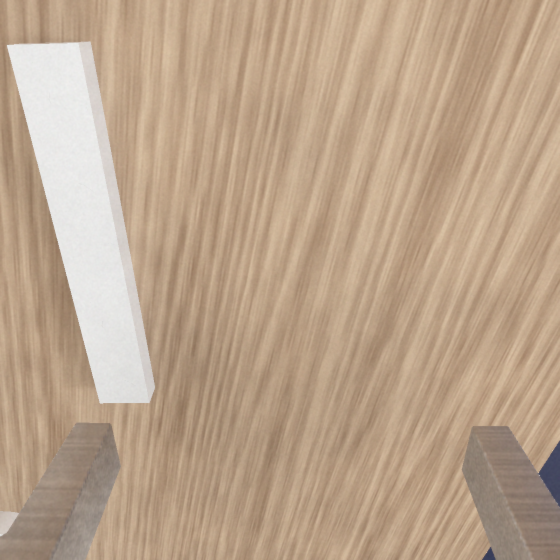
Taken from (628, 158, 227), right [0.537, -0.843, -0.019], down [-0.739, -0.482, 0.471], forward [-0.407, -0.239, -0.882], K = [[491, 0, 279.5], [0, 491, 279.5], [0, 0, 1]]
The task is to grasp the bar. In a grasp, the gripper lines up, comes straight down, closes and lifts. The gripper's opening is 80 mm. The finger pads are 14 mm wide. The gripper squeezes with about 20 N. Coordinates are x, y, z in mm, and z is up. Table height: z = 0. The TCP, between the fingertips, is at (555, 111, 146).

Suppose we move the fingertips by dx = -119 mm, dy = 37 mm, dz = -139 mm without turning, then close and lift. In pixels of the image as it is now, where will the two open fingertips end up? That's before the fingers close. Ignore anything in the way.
(47, 356) and (189, 357)

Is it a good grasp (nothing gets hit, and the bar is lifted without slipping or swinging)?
Yes.
